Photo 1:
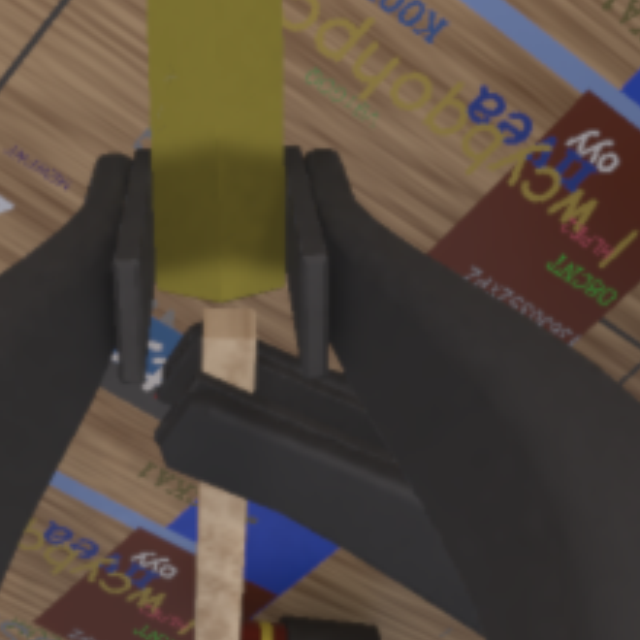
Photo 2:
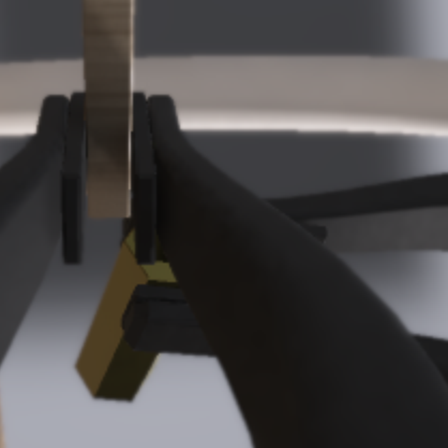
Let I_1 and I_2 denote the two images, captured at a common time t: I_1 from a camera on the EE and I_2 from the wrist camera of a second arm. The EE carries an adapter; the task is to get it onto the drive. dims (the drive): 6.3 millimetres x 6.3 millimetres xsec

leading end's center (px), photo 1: (220, 277)
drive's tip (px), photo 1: (229, 323)
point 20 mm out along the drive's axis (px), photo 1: (236, 179)
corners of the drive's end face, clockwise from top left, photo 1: (203, 307), (255, 309), (256, 339), (203, 338)
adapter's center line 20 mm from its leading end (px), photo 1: (216, 99)
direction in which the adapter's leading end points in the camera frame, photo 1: [0.01, 0.98, 0.18]
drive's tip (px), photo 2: (108, 202)
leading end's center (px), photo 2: (170, 246)
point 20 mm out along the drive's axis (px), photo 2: (109, 277)
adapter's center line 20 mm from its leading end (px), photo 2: (142, 307)
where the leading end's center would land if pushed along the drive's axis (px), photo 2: (174, 193)
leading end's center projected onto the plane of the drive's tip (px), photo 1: (217, 373)
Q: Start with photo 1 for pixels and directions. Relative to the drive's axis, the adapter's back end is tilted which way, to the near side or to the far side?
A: far side
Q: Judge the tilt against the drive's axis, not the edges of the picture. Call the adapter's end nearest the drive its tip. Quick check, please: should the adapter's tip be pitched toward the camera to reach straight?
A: No
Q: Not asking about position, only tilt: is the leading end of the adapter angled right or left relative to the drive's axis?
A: right
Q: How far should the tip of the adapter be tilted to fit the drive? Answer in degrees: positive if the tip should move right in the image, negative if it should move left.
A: -3°
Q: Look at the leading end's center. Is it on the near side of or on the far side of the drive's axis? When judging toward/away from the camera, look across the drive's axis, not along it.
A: near side
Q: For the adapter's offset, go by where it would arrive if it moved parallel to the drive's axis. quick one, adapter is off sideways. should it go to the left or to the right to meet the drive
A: to the right
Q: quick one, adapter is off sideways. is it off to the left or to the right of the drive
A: to the left
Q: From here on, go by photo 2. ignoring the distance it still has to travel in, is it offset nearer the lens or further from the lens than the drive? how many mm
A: further from the lens, 2.1 mm
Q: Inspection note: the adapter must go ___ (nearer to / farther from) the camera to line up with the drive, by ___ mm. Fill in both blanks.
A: Nearer to, 2.1 mm
